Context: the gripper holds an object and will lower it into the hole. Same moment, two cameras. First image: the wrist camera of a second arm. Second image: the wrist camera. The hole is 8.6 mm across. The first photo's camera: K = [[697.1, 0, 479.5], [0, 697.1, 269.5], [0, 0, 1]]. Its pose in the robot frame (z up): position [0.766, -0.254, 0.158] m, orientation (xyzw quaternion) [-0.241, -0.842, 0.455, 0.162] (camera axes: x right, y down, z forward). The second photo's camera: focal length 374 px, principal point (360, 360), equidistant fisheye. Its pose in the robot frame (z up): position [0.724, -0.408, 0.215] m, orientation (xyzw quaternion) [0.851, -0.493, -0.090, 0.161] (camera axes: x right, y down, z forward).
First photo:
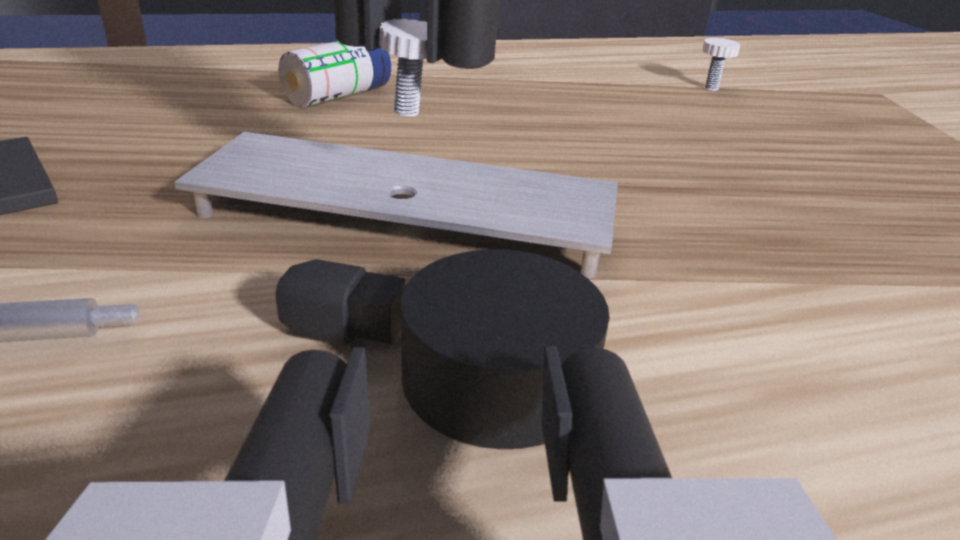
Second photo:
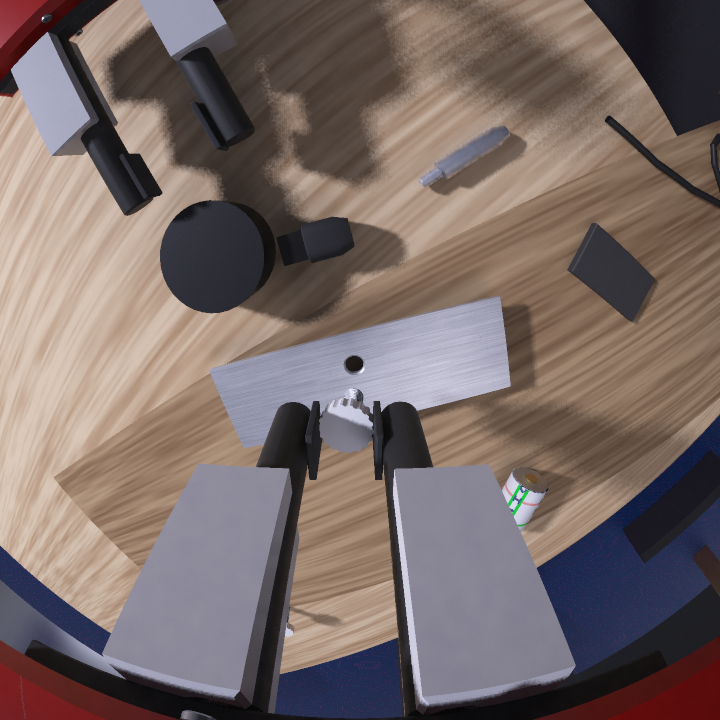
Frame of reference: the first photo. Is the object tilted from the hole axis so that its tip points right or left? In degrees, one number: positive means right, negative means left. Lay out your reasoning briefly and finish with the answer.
Tip at (406, 111)
20 mm back along its center line: (411, 48)
If it were straight, that would be at (405, 46)
The difference has a component of 5.6 px right
At about 3.38 px/mm, that's 5.6 / 3.38 = 1.7 mm
Its rear end leans asin(1.7 / 20) = 5° that way, so its tip points left
So: -5
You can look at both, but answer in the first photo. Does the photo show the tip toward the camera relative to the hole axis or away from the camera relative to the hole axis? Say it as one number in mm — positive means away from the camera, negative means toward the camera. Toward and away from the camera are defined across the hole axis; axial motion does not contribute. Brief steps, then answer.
The first photo: tip at (406, 111), hole at (402, 192)
The second photo: tip at (354, 396), hole at (354, 365)
Let g be the gap along the axis, d the offset away from the first photo's camera, and s the offset to the right in the first photo
s ≈ 1.4 mm
In the first photo it looks 25.1 mm out along the axis: 0.9 g + 0.44 d = 25.1
In the second photo it looks 12.5 mm out along the axis: 0.37 g + 0.78 d + 0.51 s = 12.5
Solving: g = 26.7 mm, d = 2.4 mm
So: 2.4
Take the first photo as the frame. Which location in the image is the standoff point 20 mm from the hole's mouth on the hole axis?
(401, 135)
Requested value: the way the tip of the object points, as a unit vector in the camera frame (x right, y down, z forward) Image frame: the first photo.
[-0.14, 0.81, 0.57]
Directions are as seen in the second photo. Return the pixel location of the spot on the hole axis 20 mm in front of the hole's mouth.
(354, 383)
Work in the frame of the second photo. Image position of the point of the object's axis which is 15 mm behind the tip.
(349, 414)
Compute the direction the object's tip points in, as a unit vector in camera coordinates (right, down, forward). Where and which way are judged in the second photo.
[0.10, -0.35, 0.93]
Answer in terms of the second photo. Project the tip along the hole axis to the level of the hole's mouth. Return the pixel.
(354, 370)
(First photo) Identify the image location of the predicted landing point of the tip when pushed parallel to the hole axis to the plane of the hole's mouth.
(406, 189)
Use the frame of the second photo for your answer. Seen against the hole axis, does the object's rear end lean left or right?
Left
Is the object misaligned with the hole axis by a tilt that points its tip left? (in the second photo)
No
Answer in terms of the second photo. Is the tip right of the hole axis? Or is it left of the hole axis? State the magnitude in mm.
0.1 mm right
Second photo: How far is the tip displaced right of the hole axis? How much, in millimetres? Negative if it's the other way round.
0.1
